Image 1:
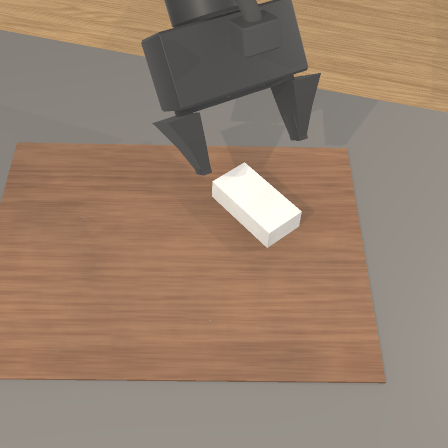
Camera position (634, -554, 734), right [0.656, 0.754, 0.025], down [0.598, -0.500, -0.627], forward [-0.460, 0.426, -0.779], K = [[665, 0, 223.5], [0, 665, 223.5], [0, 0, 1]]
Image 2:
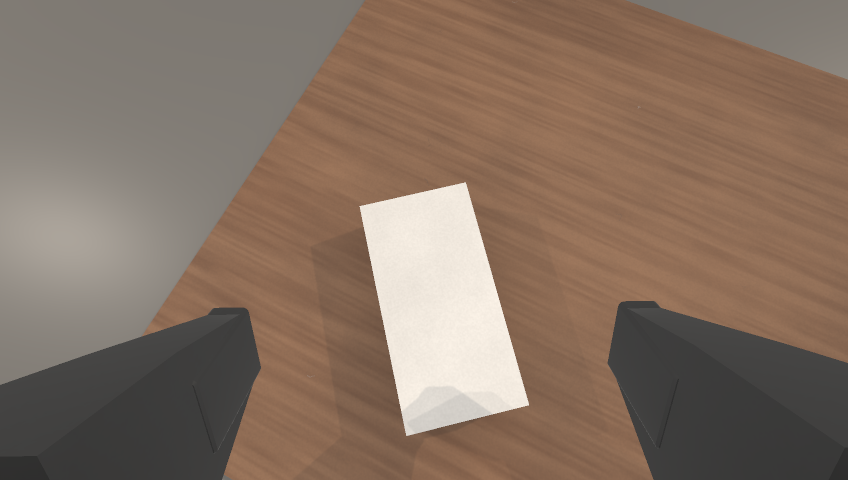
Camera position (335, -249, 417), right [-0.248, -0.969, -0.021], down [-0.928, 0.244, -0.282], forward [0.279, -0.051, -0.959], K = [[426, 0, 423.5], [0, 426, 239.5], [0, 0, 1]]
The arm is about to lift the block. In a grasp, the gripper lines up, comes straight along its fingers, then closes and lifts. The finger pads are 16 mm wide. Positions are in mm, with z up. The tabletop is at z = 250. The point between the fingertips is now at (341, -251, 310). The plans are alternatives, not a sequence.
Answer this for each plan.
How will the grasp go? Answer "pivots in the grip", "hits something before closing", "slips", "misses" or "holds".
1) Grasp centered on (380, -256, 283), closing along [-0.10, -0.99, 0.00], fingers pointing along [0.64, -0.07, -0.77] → misses
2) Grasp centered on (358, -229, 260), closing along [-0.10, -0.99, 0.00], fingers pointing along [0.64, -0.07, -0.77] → hits something before closing
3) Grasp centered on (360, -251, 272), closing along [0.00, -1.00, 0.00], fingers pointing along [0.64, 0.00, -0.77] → holds
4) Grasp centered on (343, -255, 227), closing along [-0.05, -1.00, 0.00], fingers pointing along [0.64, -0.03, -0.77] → hits something before closing
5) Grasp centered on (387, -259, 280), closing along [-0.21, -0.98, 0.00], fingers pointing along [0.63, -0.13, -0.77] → misses
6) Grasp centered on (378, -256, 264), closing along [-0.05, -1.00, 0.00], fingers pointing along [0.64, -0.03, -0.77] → holds
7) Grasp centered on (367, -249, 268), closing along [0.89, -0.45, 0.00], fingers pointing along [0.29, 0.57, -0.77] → hits something before closing
